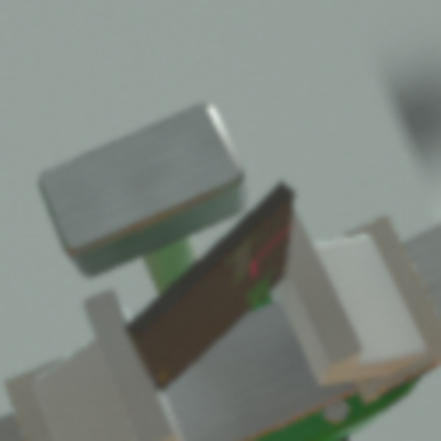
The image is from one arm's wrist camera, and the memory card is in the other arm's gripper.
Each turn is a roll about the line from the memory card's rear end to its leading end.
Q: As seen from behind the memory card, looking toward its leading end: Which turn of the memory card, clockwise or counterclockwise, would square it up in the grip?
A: Counterclockwise
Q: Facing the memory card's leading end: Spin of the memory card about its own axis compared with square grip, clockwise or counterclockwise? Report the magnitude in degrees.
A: Counterclockwise, 20.5°
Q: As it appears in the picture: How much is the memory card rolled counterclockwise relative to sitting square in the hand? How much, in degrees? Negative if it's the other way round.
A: 20.5
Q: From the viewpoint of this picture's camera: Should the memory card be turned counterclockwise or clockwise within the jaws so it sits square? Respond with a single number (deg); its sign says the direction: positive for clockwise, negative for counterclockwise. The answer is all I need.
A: 20.5
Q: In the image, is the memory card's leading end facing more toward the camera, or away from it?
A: Toward
